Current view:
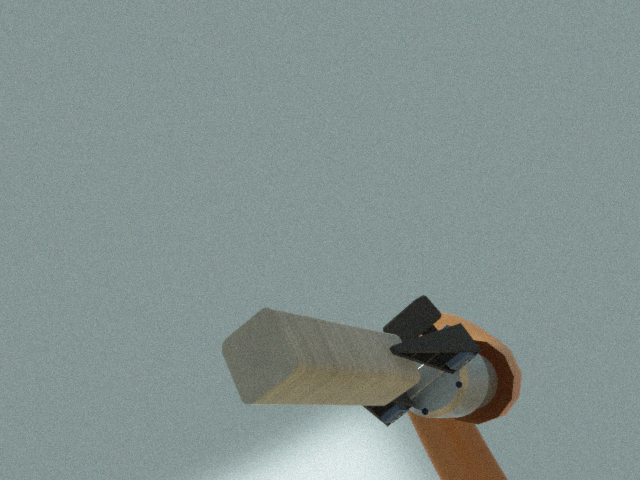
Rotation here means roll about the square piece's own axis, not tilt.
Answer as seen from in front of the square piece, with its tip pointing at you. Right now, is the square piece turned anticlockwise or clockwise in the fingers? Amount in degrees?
Clockwise, 4°
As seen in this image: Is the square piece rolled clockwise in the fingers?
Yes
